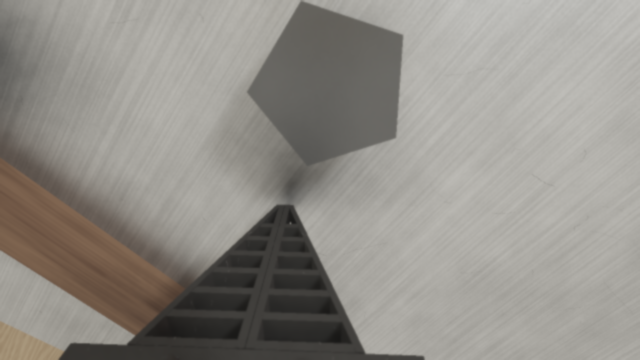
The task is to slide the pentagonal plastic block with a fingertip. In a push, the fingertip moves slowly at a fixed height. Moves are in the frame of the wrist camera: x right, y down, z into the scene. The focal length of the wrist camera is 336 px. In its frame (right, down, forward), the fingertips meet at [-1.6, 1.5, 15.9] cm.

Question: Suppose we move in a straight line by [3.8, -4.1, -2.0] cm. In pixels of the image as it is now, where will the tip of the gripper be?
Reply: [372, 116]

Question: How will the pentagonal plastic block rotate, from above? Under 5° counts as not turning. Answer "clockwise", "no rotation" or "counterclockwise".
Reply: counterclockwise

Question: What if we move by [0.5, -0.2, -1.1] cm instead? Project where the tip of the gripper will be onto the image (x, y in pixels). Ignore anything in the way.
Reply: [293, 210]

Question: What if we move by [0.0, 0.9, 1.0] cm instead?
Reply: [287, 228]

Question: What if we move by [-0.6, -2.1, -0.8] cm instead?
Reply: [269, 166]
